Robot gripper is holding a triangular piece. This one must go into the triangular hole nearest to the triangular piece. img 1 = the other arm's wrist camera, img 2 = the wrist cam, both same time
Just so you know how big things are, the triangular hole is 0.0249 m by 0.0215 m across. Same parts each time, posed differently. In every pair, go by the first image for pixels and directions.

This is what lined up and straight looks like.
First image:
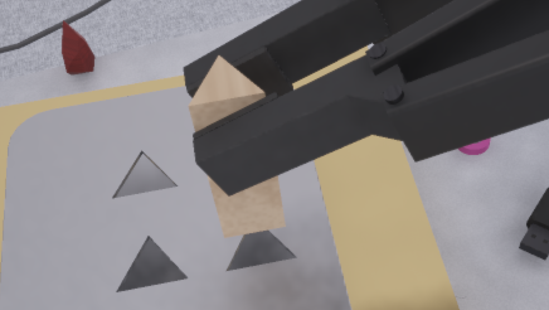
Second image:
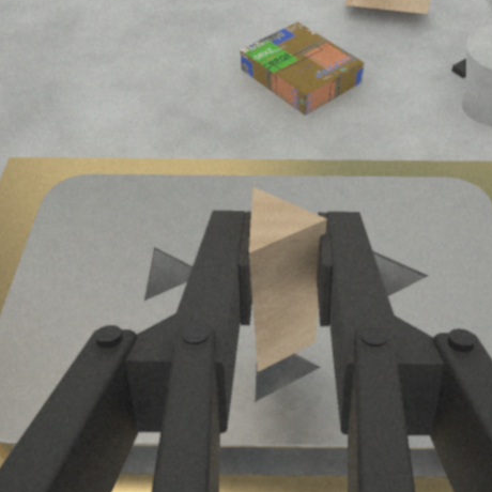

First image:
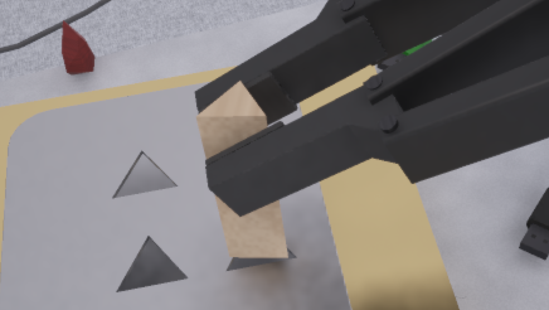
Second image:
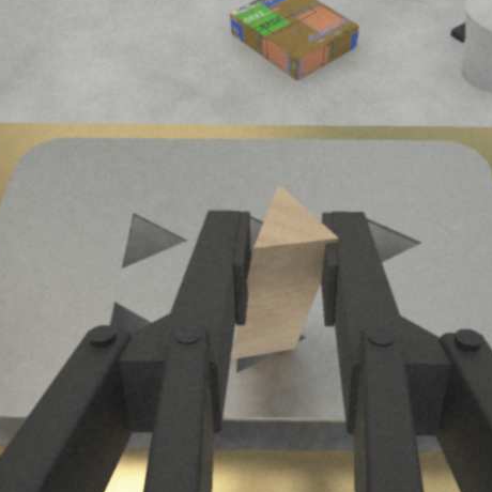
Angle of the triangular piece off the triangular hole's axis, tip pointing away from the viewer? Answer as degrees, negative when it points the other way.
-9
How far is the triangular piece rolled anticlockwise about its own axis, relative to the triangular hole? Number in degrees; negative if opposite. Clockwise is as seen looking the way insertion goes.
-15
